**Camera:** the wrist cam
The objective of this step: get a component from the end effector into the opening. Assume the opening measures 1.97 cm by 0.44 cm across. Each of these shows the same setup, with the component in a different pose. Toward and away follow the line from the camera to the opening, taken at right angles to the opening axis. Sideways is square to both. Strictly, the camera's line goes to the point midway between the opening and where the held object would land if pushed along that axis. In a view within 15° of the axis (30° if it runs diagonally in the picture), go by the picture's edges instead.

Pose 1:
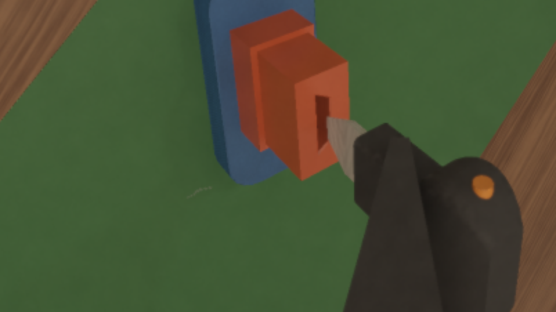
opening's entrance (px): [324, 121]

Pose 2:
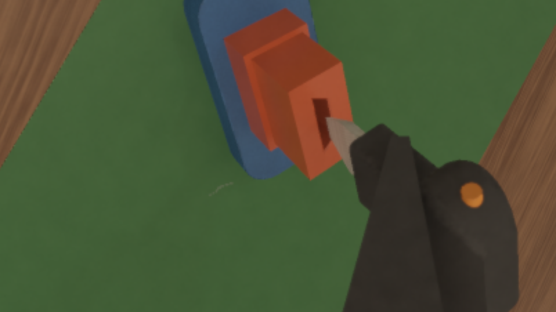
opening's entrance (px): [325, 122]

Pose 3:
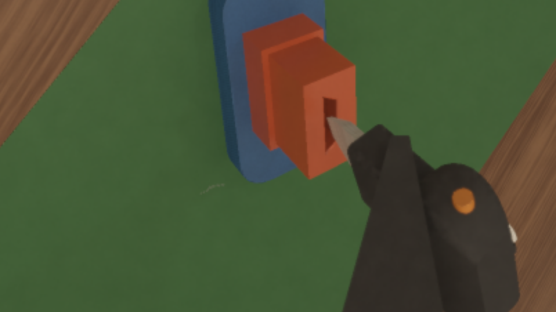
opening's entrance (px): [331, 123]

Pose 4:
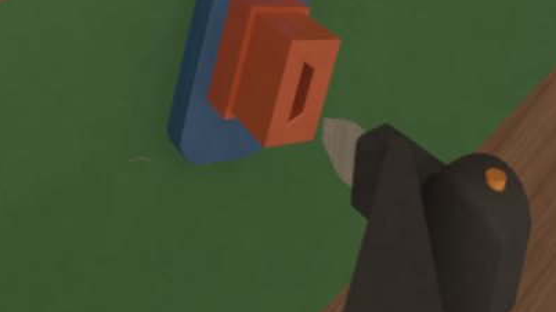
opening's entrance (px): [303, 92]

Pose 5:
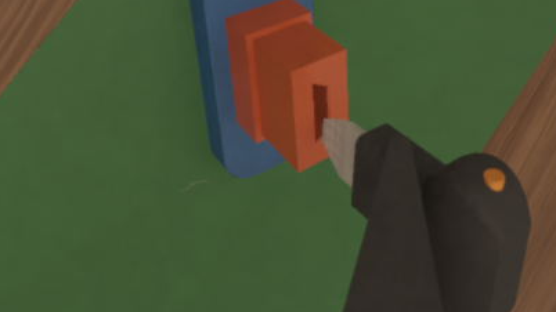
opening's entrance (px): [322, 111]

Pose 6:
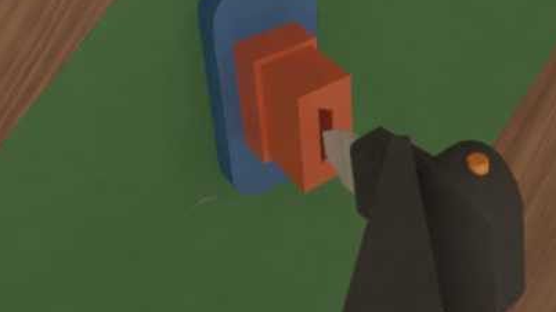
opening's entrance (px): [327, 134]
